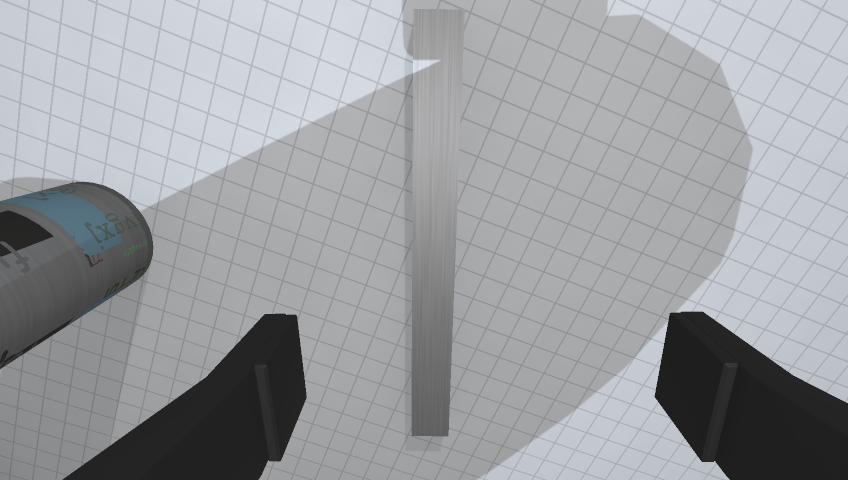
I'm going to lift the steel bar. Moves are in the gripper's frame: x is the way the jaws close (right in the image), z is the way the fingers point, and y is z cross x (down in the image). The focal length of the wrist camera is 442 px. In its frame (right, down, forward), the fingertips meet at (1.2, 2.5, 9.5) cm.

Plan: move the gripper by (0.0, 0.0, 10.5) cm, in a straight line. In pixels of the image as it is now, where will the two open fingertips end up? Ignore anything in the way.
(368, 221) and (543, 219)

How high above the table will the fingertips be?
5.5 cm

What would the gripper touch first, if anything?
Nothing

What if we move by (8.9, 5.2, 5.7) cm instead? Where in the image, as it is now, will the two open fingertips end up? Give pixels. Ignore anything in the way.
(596, 388) and (806, 387)

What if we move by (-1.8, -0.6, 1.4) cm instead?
(244, 303) and (561, 301)

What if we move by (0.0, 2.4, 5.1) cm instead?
(350, 331) and (575, 330)

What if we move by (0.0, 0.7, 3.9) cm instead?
(340, 304) and (593, 302)

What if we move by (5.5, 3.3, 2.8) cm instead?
(522, 399) and (784, 398)
